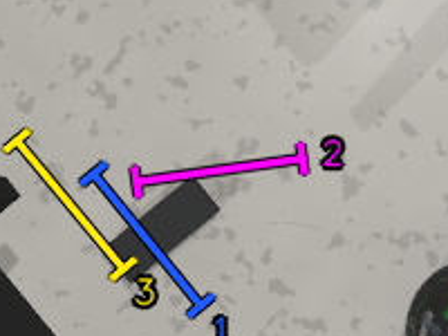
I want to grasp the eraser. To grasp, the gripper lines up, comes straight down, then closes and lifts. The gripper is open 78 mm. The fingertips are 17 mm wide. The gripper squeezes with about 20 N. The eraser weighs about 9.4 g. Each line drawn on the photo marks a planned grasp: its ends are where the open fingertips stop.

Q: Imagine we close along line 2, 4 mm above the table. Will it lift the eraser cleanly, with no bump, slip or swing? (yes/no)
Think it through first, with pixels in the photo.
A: Open fingertips: (136, 181) and (302, 158)
Way in: clear.
The fingers overlap it by 7 mm from their tips.
They only catch its edge, so the first finger pushes it aside.
Answer: no
